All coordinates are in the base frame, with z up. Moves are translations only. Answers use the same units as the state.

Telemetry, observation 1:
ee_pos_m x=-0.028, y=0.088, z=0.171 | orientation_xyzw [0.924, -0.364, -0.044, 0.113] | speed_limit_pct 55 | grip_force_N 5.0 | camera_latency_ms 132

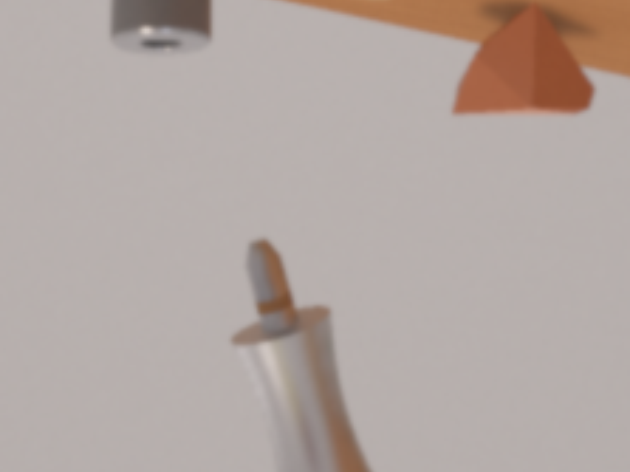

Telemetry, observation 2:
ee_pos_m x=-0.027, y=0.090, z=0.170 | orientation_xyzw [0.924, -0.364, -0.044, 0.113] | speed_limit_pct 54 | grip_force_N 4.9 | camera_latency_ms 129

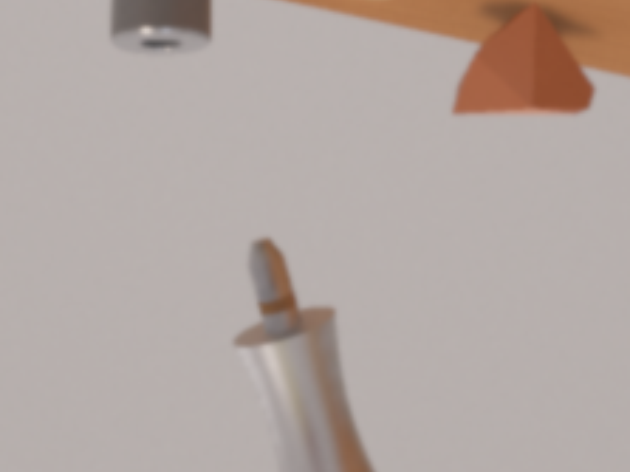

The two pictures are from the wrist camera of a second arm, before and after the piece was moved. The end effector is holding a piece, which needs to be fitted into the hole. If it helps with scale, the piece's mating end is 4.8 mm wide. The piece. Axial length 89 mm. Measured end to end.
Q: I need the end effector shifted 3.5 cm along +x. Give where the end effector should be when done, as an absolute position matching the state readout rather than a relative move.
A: x=0.008, y=0.090, z=0.170

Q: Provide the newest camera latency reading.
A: 129 ms
